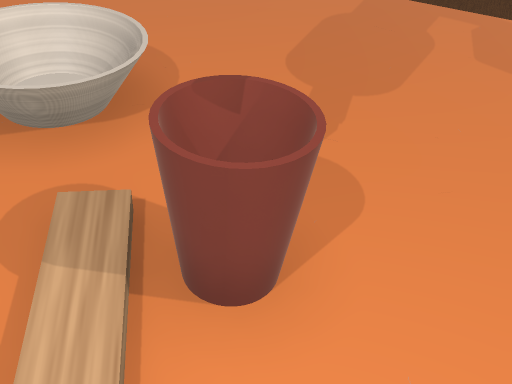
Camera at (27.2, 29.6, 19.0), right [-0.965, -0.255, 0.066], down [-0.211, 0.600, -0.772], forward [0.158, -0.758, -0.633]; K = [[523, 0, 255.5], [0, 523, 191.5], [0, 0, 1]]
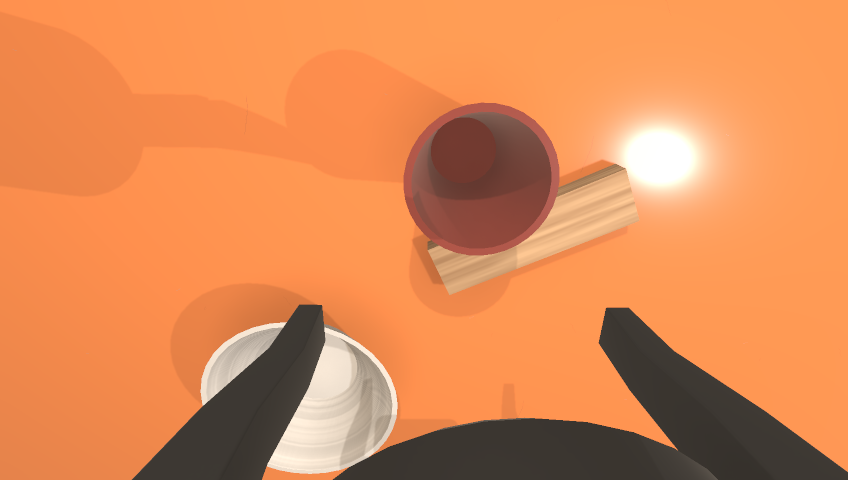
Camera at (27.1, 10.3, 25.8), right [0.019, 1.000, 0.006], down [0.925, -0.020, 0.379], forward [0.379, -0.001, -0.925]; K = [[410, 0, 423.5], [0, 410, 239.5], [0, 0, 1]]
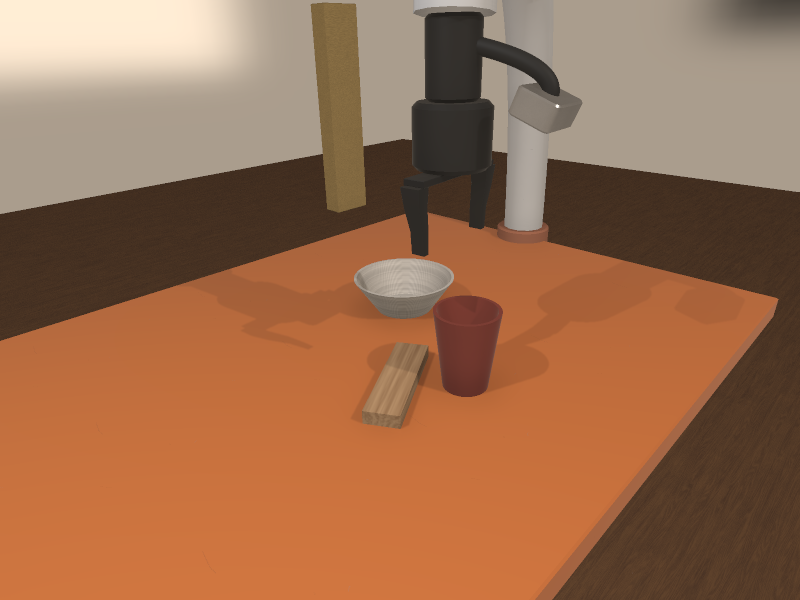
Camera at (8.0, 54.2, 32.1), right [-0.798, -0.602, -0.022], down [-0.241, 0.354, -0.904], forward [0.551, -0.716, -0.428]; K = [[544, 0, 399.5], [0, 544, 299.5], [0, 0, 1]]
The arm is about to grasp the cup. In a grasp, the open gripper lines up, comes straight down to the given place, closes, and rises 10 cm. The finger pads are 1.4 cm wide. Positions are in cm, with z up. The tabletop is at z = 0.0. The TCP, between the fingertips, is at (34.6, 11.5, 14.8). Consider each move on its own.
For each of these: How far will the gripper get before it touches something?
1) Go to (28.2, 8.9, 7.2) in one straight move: About 8.6 cm
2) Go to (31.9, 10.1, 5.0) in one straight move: About 6.6 cm
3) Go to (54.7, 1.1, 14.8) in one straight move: All the way
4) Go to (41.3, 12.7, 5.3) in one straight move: All the way
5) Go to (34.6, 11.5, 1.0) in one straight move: About 12.5 cm
